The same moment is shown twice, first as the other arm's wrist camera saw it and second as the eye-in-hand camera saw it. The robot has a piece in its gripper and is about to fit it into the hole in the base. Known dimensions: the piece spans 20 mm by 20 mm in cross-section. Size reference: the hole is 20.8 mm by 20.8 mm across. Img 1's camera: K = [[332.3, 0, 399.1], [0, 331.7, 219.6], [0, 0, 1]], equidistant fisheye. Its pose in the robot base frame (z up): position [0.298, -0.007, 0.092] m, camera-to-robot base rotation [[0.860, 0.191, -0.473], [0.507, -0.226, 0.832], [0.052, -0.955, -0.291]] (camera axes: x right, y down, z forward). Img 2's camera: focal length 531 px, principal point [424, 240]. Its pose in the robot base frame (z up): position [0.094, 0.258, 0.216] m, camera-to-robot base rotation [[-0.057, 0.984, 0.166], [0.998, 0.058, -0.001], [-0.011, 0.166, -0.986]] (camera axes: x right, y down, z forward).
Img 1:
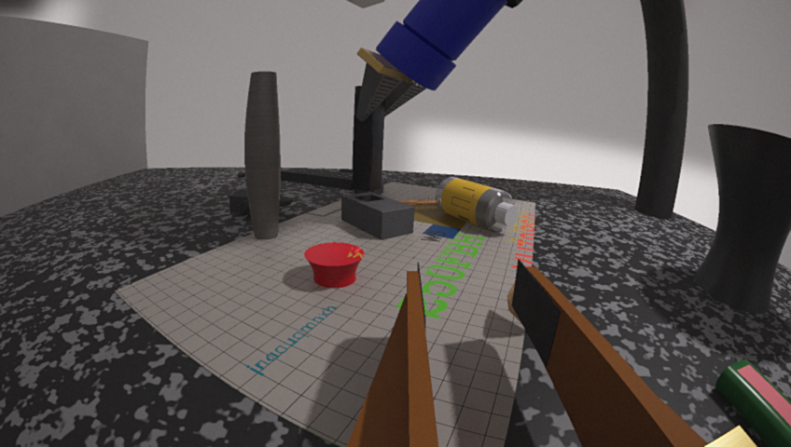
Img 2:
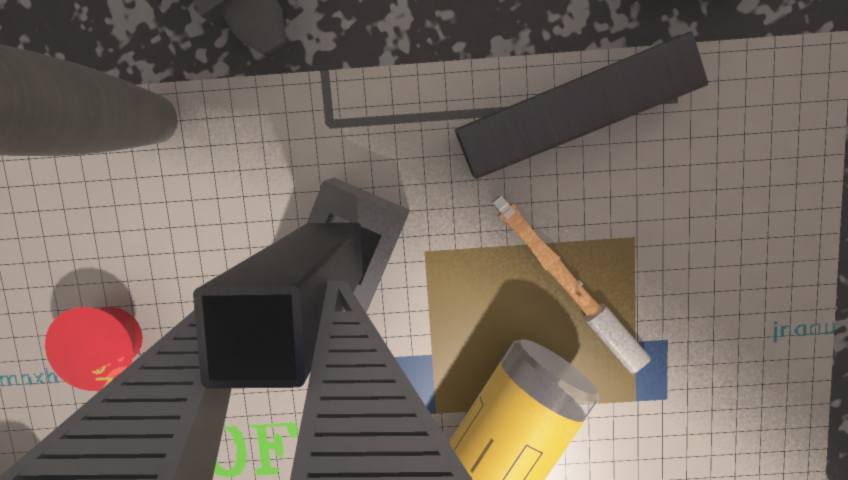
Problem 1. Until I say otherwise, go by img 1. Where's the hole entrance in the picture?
[369, 198]
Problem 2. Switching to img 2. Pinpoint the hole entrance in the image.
[345, 249]
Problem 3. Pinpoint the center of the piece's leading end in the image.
[333, 250]
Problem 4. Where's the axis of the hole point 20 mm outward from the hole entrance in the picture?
[335, 260]
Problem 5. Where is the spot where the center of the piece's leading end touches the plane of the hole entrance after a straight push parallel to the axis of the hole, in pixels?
[338, 246]
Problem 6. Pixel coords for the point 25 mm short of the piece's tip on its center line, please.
[319, 266]
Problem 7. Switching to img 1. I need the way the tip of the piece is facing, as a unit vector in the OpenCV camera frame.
[-0.05, 0.96, 0.29]
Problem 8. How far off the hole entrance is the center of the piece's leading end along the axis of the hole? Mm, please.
9.3 mm
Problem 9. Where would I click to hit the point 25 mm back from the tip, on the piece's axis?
[367, 160]
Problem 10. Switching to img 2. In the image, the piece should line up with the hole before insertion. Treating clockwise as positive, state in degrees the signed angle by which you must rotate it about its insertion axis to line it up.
+24°
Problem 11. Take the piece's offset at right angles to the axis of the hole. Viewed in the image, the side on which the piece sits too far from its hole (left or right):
Left
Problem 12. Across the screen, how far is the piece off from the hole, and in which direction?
2.6 mm to the left
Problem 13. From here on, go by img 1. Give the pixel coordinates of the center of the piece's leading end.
[366, 188]
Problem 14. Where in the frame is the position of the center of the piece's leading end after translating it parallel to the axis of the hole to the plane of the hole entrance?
[366, 198]
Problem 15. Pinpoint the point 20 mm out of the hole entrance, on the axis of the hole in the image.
[369, 176]
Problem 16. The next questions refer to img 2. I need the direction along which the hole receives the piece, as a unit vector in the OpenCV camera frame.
[0.01, -0.17, 0.99]
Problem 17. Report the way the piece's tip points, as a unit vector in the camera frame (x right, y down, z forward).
[0.01, -0.17, 0.99]
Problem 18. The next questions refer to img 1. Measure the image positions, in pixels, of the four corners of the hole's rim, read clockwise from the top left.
[353, 197], [372, 194], [385, 199], [365, 201]
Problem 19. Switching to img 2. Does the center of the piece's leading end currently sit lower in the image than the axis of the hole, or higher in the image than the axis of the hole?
Higher
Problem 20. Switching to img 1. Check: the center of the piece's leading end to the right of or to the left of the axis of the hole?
Left
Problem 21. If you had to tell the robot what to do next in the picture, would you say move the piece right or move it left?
I'd say move it right.
